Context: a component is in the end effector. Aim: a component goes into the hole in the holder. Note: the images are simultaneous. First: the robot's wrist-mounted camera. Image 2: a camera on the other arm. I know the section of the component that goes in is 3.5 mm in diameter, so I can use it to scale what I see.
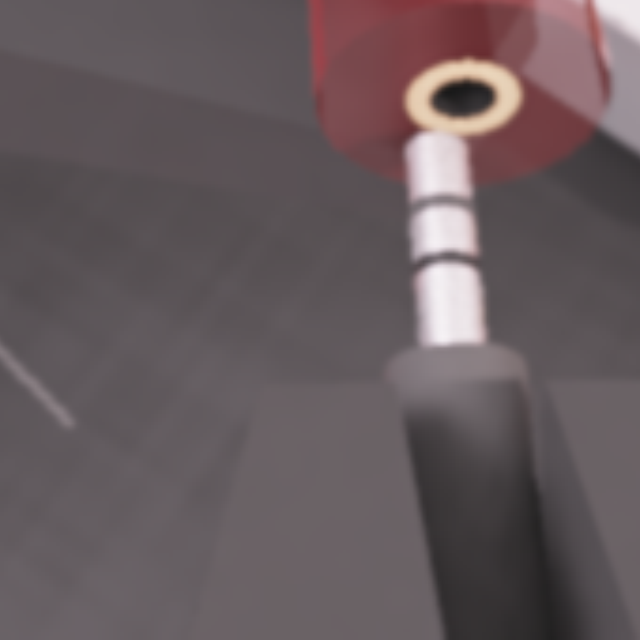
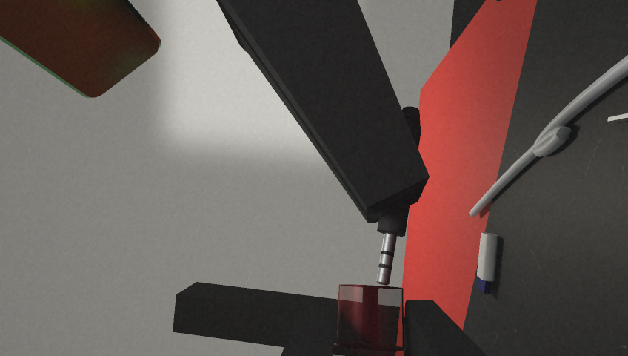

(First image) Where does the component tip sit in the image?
(435, 140)

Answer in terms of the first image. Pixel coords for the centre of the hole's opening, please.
(463, 98)

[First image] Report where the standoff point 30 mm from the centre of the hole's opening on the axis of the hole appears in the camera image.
(528, 601)

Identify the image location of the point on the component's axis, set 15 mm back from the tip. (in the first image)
(456, 387)

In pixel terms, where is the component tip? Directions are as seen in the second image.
(382, 284)

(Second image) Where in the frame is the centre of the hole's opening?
(370, 286)

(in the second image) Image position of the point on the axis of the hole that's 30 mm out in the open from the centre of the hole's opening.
(372, 180)

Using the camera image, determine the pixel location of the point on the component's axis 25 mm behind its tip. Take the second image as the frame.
(397, 194)

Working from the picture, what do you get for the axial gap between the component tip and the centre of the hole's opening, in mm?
1

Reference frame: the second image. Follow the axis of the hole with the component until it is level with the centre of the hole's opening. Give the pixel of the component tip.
(382, 286)

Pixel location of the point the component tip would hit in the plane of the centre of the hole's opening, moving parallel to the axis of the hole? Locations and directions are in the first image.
(434, 131)

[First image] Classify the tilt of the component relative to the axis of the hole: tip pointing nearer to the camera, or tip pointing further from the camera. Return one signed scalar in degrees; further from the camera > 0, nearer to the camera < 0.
-8.8

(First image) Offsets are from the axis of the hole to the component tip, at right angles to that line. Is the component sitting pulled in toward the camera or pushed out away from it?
Pushed out away from the camera, 3 mm.

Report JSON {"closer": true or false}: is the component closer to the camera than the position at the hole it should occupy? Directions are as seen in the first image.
{"closer": false}

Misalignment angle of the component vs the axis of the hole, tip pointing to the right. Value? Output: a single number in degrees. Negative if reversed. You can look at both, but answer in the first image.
1.6

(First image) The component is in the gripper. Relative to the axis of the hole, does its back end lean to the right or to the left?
left

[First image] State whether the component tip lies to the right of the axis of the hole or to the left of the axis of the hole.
left

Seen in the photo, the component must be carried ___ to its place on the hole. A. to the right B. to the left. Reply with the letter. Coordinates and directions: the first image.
A
